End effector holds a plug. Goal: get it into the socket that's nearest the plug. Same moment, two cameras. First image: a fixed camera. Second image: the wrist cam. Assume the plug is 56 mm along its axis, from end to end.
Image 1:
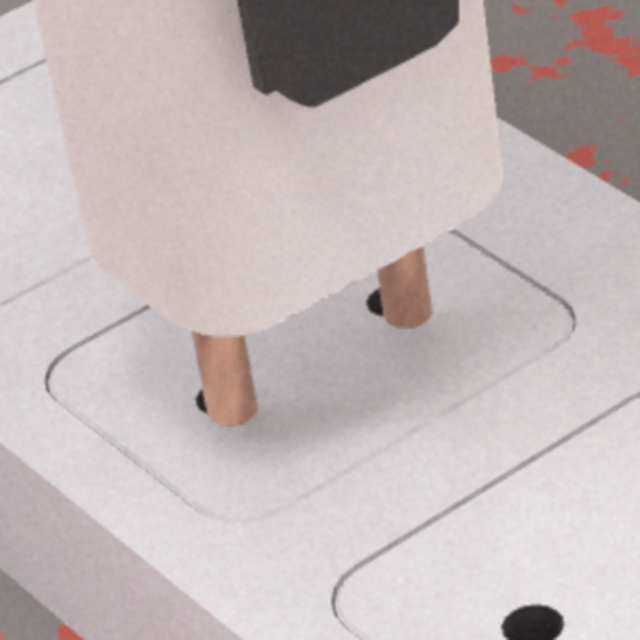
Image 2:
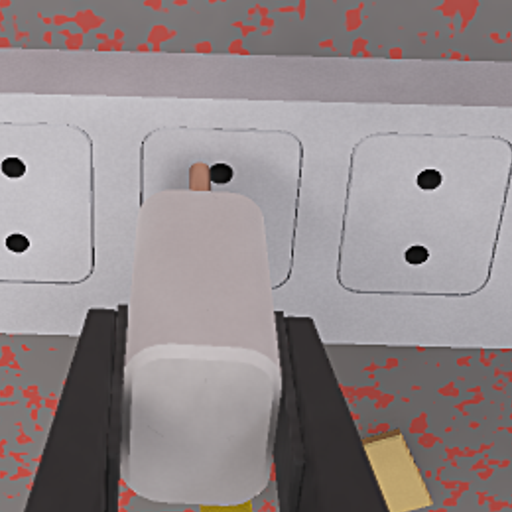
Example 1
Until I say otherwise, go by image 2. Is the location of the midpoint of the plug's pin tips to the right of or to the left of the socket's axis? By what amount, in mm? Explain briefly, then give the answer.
Leading end at [197, 209], socket at [218, 212]
Gap along the axis ≈ 1.6 mm
Pushed straight in, it lands at [196, 204]
Its miss has a component of 21.2 px to the left
Scale that way ≈ 4.86 px/mm
Offset = 21.2 / 4.86 = 4.4 mm
=> left, 4.4 mm
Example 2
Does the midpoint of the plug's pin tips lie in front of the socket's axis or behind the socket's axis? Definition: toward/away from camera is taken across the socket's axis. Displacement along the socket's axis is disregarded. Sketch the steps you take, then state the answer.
Image 2: leading end at [197, 209], socket at [218, 212]
Image 1: leading end at [322, 364], socket at [310, 348]
Let g be the gap along the axis, d the offset away from image 2's camera, and s the offset to the right in image 2
s ≈ -4.4 mm
In image 2 it looks -0.8 mm out along the axis: 0.6 g + 0.8 d + 0.01 s = -0.8
In image 1 it looks 0.8 mm across the axis (right is positive): 0.82 d - 0.58 s = 0.8
Solving: g = 1.6 mm, d = -2.1 mm
=> in front
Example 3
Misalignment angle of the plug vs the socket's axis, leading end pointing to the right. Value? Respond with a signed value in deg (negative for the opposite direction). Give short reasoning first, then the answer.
Leading end at [197, 209]
50 mm back along its center line: [198, 402]
If it were straight, that would be at [201, 402]
The difference has a component of 3.2 px to the left
At about 6.39 px/mm, that's 3.2 / 6.39 = 0.5 mm
Its tail end leans asin(0.5 / 50) = 1° that way, so its leading end points to the right
=> +1
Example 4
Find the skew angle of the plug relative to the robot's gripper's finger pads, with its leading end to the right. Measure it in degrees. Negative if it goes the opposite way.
+1
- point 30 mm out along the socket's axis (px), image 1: [259, 61]
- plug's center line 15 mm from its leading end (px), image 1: [299, 225]
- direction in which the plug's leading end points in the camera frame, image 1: [0.07, 0.74, 0.67]
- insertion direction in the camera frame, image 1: [0.08, 0.75, 0.66]
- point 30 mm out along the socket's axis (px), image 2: [224, 314]
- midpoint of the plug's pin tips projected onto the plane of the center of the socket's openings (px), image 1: [325, 379]
